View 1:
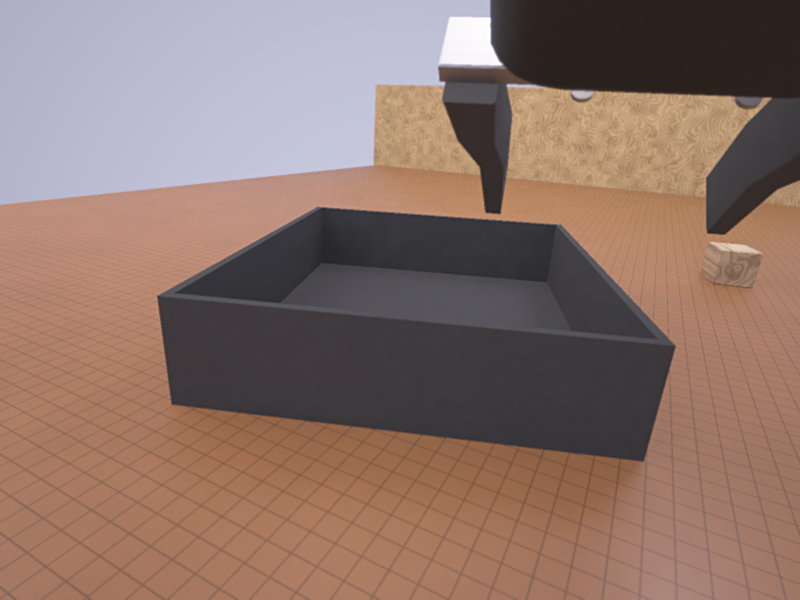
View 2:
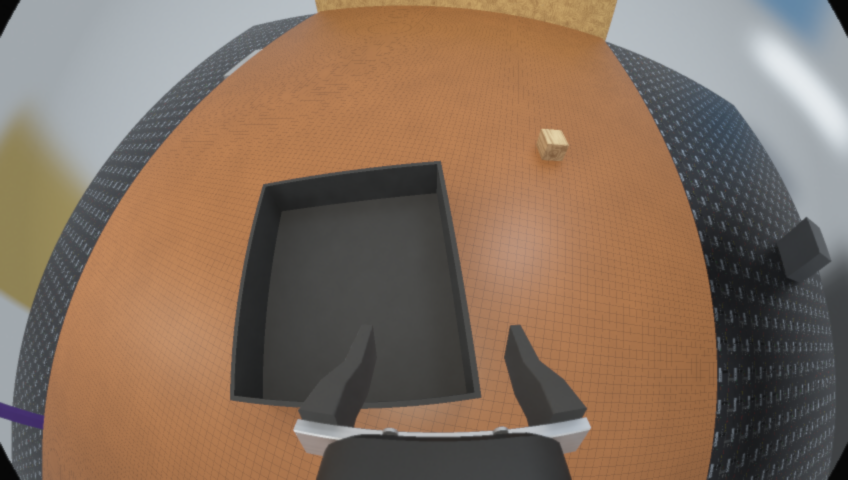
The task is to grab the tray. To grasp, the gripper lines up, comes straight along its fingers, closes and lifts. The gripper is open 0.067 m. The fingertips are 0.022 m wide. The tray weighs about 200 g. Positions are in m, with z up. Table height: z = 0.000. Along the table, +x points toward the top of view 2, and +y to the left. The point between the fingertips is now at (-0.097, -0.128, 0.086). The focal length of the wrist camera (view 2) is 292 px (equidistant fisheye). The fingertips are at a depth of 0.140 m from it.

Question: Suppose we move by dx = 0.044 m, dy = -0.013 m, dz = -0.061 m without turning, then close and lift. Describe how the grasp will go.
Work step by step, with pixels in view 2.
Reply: Open fingertips: (409, 299) and (498, 299)
Their height above the table: 0.025 m
Way in: clear.
The fingers overlap it by 0.041 m from their tips.
Width at the pads: 0.007 m
Once gripped, the pads press on it head-on.
Weight: about 200 g
Center of mass: (350, 284)
The pads can hold that.
Answer: It's held firmly, and lifts cleanly.
